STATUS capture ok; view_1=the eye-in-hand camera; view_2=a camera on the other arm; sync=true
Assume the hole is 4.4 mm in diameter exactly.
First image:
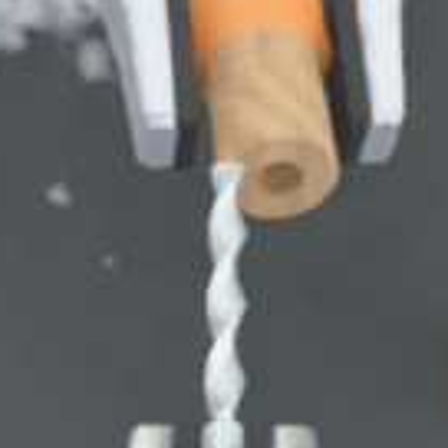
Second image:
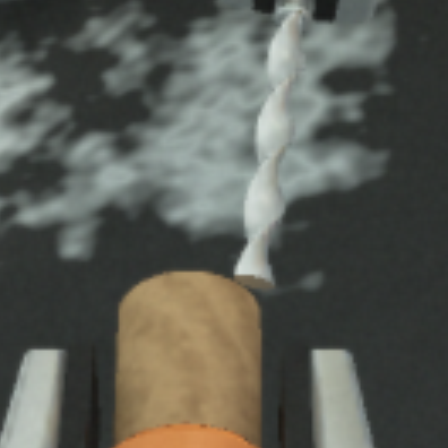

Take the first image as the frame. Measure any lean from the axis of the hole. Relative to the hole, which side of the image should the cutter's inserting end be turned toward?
Left
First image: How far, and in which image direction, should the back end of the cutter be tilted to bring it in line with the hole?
6.9° to the right
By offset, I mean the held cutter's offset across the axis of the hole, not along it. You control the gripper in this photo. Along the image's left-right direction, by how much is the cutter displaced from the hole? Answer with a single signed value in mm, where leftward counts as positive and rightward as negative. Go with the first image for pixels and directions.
+4.4 mm
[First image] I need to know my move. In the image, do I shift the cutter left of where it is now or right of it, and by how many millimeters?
Right of it, 4.4 mm
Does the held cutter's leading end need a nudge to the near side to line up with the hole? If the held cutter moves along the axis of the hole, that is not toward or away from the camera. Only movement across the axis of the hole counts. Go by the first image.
no
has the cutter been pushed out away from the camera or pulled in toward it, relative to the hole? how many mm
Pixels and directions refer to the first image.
pulled in toward the camera, 3.5 mm
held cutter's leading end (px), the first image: [228, 167]
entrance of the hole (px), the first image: [279, 178]
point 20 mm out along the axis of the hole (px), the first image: [309, 347]
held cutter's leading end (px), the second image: [254, 281]
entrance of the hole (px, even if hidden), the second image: [189, 312]
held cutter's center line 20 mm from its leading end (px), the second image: [281, 97]
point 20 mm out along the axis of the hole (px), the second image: [192, 124]
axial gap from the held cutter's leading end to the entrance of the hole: 1.0 mm
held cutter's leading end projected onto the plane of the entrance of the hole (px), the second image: [254, 292]
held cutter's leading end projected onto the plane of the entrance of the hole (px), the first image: [227, 159]
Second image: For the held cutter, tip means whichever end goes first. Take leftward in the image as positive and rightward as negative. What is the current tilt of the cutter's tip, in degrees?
7.0°
